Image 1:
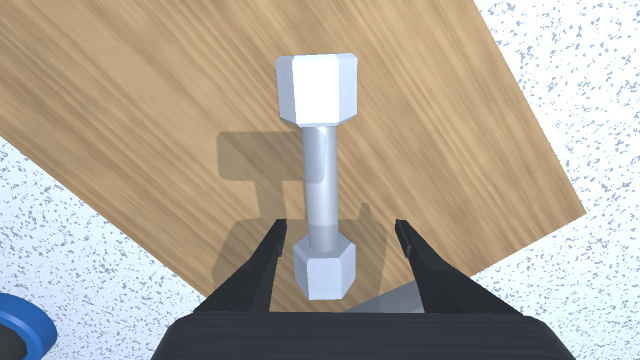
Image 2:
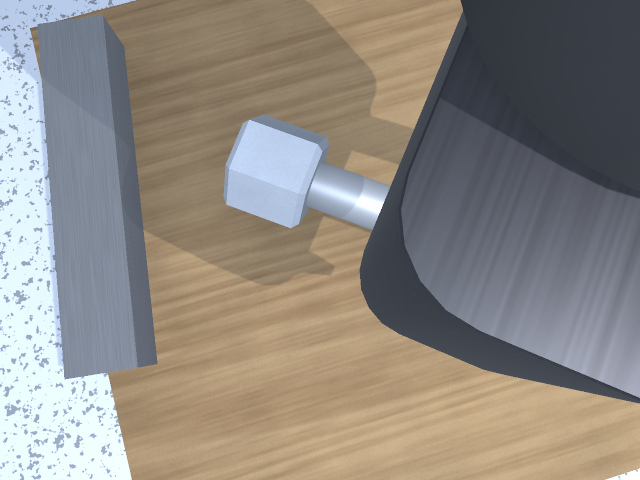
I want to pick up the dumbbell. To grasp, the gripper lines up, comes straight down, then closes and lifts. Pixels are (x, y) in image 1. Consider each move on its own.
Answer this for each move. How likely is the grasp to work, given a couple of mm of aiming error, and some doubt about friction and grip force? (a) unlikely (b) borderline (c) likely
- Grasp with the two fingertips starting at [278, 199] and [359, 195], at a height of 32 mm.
a
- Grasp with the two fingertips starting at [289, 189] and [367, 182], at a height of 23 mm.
b
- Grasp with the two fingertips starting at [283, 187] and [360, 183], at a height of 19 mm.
c
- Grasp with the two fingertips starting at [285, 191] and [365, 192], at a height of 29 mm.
a
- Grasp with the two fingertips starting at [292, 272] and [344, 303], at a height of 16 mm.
a
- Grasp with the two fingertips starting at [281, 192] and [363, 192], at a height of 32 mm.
a
